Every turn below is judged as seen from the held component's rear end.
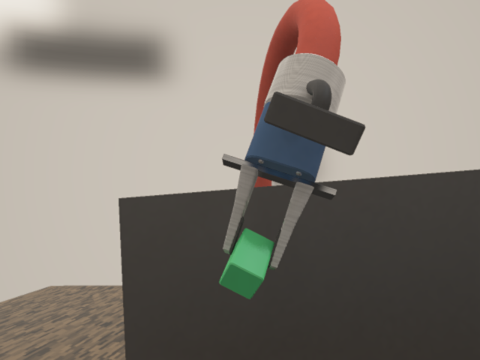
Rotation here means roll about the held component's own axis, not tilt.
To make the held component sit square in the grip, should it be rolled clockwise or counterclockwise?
Clockwise

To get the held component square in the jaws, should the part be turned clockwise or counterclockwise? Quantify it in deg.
Clockwise, 10°
